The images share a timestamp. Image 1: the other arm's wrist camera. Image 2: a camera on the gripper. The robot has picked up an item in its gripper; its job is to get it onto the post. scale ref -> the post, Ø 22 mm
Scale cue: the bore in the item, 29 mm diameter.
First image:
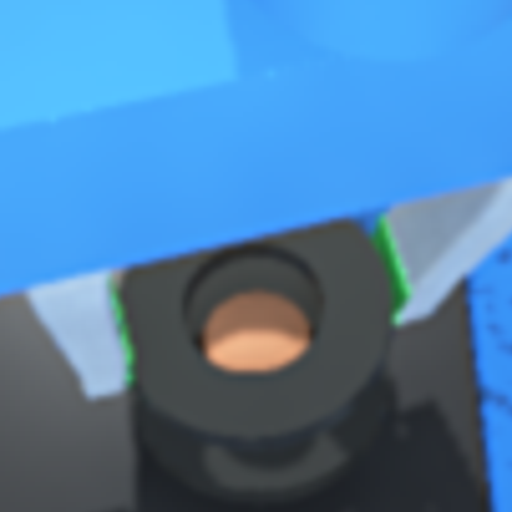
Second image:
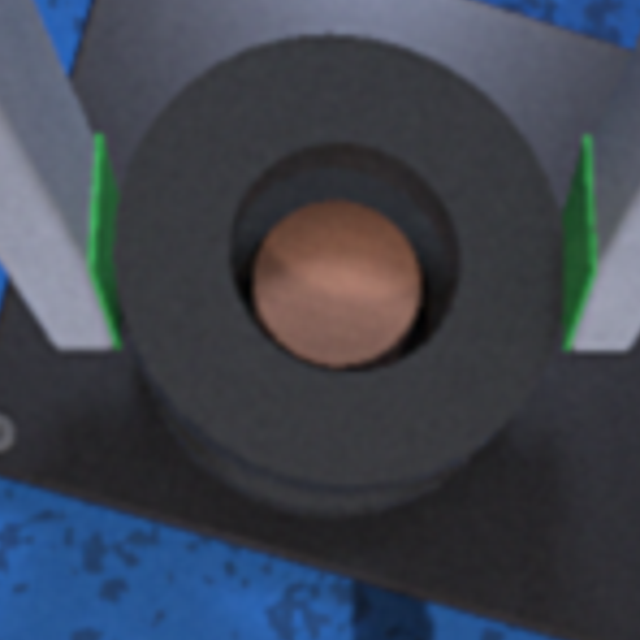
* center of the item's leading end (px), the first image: [255, 320]
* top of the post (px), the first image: [257, 338]
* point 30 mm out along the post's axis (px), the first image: [255, 262]
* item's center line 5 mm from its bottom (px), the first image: [253, 309]
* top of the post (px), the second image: [337, 282]
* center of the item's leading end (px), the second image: [339, 278]
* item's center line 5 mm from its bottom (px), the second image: [344, 262]
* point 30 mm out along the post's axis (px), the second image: [351, 181]
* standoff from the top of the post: 5 mm
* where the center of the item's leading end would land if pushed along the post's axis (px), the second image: [337, 292]
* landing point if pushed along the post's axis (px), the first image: [255, 332]

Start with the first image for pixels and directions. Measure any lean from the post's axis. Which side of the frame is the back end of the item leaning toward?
Left

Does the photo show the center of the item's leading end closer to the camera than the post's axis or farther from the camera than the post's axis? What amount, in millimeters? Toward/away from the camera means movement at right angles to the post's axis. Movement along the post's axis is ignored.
1 mm farther

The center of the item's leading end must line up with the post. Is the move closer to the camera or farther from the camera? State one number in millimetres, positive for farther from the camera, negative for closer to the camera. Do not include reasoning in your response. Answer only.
-1

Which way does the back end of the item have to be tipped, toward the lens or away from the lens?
Away from the lens

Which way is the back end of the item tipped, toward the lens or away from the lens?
Toward the lens
